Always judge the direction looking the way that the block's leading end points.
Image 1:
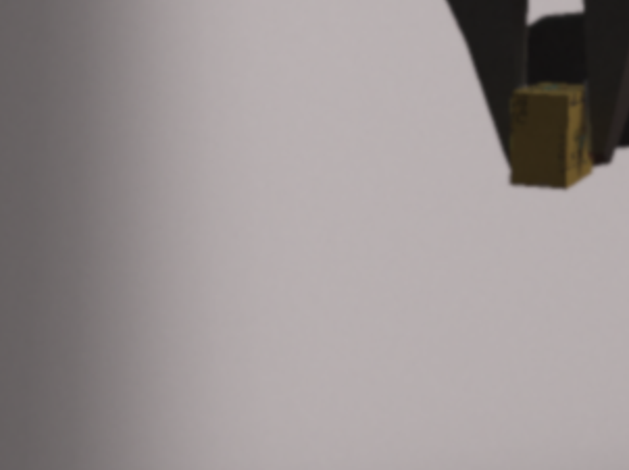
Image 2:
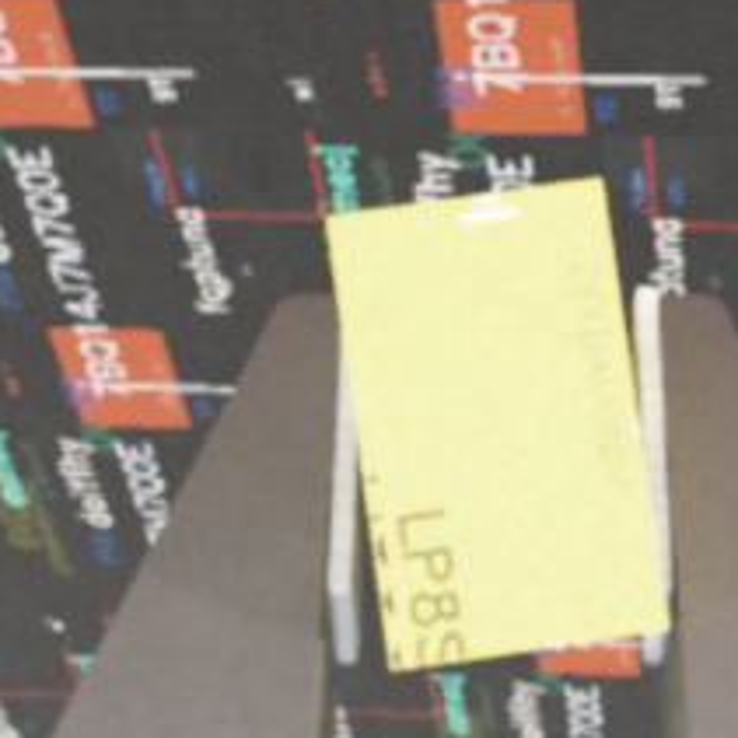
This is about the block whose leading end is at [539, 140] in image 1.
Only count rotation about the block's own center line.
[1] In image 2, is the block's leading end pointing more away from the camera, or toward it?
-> Away

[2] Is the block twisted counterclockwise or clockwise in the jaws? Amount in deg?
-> Counterclockwise, 8.3°

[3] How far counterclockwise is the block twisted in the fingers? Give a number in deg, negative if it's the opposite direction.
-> 8.3
